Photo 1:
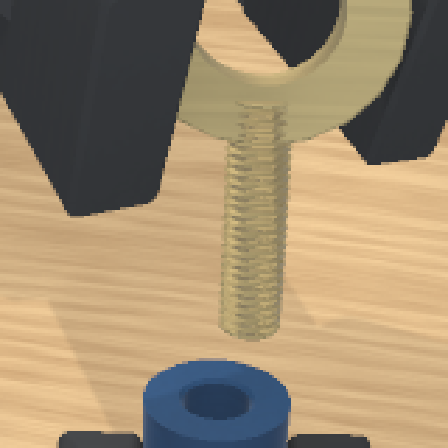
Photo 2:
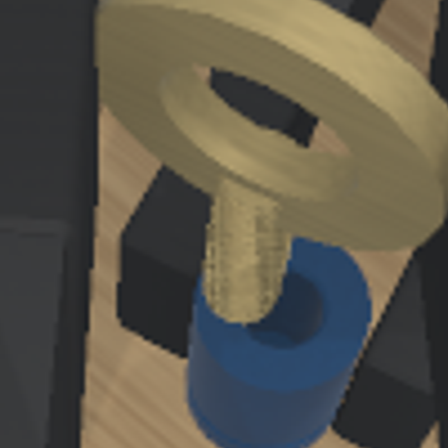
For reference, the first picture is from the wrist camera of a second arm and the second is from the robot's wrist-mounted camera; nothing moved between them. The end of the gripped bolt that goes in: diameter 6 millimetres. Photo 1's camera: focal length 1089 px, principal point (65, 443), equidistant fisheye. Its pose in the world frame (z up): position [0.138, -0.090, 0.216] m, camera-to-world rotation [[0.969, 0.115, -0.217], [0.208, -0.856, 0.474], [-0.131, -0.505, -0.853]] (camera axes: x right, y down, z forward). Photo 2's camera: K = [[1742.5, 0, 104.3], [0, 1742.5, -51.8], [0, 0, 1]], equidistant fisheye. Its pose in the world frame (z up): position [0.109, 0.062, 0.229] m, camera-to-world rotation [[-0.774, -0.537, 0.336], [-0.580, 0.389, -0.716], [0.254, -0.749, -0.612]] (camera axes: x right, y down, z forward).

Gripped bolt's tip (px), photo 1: (249, 325)
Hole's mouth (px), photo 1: (216, 398)
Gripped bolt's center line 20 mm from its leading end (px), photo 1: (259, 125)
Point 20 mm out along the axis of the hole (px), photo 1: (225, 205)
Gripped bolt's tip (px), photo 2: (241, 288)
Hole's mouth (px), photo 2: (283, 306)
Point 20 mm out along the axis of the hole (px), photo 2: (306, 210)
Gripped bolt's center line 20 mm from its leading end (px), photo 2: (259, 184)
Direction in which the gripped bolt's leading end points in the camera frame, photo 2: [0.01, 0.52, 0.85]
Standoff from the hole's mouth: 7 mm
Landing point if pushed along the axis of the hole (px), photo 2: (236, 316)
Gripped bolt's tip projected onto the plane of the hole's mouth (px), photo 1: (245, 384)
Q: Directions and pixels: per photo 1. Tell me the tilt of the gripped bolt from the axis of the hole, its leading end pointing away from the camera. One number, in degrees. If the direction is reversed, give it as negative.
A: 0
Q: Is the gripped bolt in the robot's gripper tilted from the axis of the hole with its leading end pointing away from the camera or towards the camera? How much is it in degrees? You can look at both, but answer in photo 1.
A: 0°
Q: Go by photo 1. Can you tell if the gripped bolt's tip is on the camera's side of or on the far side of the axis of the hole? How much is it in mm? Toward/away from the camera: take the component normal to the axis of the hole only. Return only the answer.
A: 3 mm to the far side
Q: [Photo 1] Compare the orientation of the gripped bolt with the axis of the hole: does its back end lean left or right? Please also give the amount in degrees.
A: 0°
